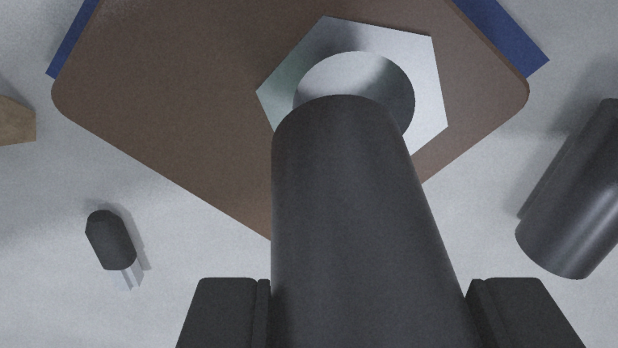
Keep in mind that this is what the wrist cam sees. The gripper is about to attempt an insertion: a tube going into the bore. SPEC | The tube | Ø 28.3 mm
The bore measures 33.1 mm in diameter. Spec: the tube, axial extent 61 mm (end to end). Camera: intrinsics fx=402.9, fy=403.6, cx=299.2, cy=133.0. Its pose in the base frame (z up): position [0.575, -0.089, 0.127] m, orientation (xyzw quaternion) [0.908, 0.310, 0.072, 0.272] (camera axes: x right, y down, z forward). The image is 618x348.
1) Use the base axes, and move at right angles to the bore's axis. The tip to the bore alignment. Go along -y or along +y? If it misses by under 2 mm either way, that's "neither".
neither
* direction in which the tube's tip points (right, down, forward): [-0.05, -0.64, 0.77]
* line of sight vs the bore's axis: 29.6°
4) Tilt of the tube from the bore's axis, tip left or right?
left
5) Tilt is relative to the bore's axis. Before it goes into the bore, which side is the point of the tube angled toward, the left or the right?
It's angled toward the left.
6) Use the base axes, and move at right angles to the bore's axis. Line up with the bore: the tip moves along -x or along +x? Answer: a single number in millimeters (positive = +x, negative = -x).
7
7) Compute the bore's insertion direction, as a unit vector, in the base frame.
[0.00, 0.00, -1.00]
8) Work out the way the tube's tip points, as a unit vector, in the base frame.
[-0.15, 0.05, -0.99]
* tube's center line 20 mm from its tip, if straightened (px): [340, 212]
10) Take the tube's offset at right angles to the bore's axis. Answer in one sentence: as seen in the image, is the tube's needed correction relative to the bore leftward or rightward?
Its needed correction is rightward.
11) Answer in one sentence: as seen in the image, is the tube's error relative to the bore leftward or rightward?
Its error is leftward.
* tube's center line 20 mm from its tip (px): [349, 222]
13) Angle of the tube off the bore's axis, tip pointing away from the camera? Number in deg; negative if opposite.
-7.9
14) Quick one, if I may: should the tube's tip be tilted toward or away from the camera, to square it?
Away
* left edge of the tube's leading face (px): [272, 157]
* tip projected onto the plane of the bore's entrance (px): [332, 97]
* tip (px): [335, 147]
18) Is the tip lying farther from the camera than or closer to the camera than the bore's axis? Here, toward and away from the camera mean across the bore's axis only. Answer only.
closer
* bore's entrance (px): [353, 109]
